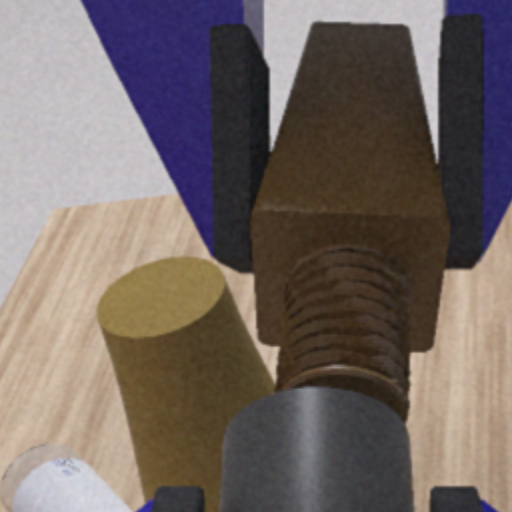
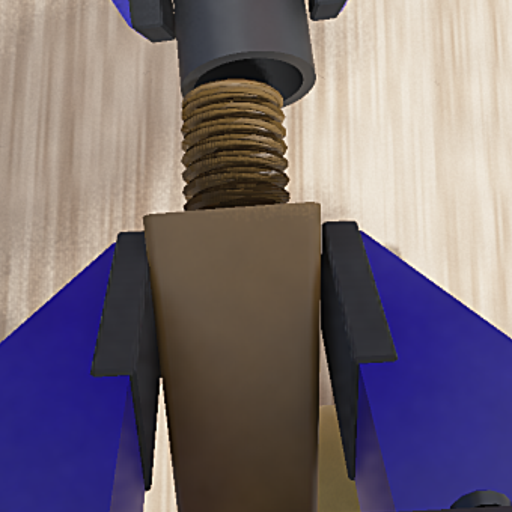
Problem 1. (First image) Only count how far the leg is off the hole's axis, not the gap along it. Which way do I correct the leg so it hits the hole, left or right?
left
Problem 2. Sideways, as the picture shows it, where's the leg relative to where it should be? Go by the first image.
Too far right
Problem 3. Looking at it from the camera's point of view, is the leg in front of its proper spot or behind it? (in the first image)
front
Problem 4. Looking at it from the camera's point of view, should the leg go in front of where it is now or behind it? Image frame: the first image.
behind
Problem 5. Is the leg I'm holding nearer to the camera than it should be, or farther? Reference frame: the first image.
It's nearer than it should be.
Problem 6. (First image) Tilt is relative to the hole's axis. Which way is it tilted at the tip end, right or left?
left
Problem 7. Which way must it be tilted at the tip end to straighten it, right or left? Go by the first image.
right
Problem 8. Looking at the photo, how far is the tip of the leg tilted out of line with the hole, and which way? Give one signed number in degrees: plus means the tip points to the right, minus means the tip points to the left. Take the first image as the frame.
-3°
